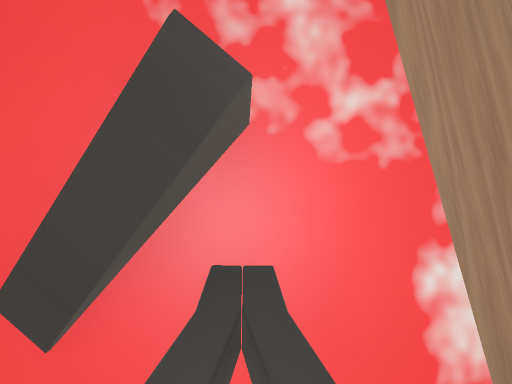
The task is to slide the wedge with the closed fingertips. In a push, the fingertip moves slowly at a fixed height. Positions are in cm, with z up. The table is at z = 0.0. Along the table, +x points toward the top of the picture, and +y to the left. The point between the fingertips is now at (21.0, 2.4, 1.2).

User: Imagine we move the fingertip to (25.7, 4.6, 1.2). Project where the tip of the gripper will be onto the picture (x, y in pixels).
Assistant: (173, 133)

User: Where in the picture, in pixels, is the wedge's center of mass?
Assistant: (143, 173)

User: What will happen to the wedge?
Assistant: It slides, and turns counterclockwise by about 20° (seen from above).

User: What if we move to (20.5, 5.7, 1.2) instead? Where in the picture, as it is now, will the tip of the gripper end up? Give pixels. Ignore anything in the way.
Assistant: (135, 298)

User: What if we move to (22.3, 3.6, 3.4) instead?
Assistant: (193, 246)
